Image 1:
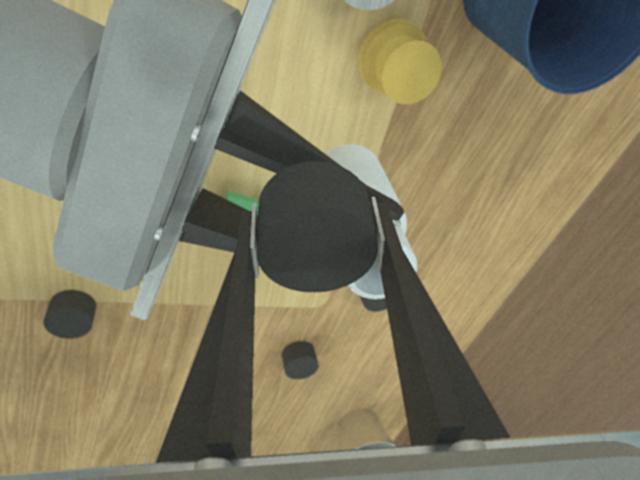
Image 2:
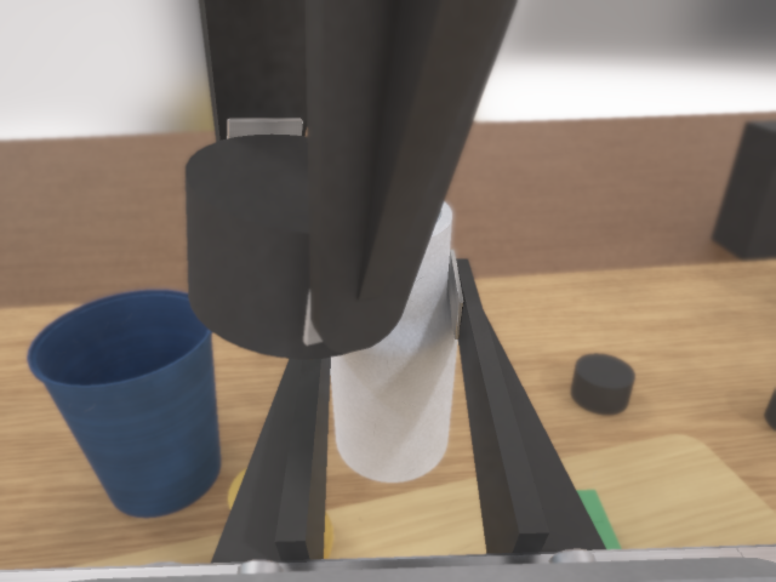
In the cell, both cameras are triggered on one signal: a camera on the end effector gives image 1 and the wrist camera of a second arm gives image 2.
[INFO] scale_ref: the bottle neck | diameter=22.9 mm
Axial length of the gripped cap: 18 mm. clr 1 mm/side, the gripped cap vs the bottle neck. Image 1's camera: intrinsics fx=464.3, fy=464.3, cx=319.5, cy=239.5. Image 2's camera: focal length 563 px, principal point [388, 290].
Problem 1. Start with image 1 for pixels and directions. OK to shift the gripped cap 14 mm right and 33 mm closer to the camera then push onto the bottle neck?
No. That move goes the wrong way. Swing the gripped cap's rear end 5° right and 9° closer to the camera, pivoting on its leading end. Move the gripped cap 14 mm right and 33 mm farther from the camera. Then guide it straight on.
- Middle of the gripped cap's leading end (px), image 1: [313, 206]
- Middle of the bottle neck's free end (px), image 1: [381, 272]
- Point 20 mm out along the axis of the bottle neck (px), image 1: [397, 317]
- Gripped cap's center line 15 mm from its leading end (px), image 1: [317, 245]
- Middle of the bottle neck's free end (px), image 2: [393, 210]
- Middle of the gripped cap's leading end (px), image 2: [296, 292]
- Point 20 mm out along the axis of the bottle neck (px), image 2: [394, 107]
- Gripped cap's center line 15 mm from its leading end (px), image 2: [306, 196]
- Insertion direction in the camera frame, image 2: [0.00, 0.81, 0.59]
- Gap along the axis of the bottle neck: 4 mm
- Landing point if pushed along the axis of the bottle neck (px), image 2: [299, 315]
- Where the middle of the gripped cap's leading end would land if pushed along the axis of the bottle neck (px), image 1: [311, 198]
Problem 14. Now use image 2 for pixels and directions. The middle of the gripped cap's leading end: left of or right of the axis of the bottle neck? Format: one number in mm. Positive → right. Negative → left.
-17
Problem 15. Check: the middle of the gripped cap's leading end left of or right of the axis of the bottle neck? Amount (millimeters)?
Left, 17 mm
